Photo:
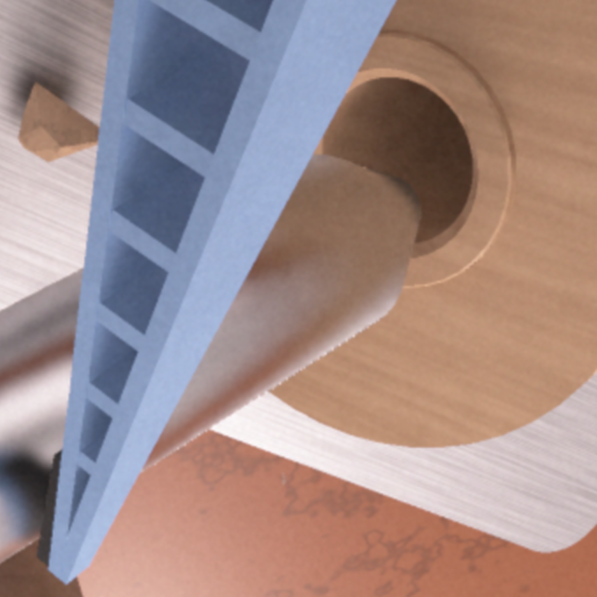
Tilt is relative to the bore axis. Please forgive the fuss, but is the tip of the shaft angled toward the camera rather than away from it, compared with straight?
Yes
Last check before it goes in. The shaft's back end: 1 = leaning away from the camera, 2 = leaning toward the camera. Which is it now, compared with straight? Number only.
1
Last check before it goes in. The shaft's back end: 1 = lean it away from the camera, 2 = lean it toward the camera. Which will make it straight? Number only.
2
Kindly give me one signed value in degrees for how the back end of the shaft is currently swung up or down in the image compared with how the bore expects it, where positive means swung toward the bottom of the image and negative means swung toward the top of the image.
-2°
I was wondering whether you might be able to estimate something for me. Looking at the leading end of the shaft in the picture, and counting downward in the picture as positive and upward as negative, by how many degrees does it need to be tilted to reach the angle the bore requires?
-2°
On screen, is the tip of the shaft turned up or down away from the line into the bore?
down
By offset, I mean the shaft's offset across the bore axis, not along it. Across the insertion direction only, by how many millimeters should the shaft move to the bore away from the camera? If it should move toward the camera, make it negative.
+5 mm
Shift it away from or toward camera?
Away
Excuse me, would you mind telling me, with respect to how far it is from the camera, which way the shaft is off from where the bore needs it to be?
Too near the camera
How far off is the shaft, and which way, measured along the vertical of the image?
6 mm toward the bottom
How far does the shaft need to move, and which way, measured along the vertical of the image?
6 mm toward the top
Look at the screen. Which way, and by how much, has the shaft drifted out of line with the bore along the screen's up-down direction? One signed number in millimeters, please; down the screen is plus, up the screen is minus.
+6 mm
